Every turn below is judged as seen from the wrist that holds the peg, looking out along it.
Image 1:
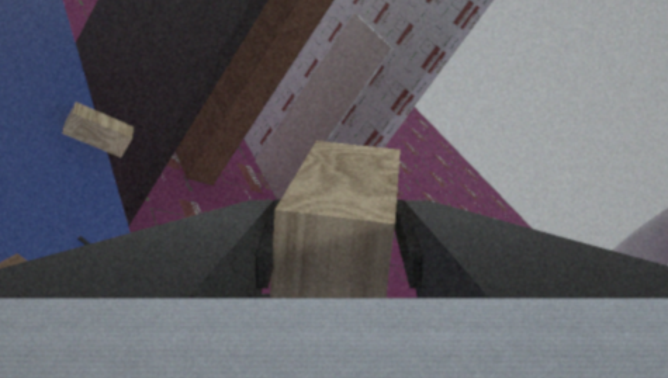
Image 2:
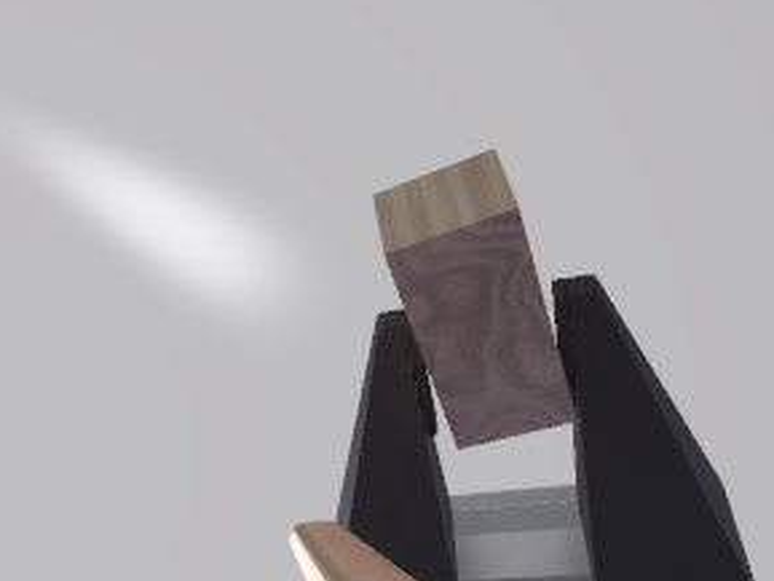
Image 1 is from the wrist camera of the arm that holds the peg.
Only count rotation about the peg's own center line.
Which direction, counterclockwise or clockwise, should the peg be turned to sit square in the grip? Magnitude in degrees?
counterclockwise, 5°
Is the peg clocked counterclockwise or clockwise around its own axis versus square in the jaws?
clockwise
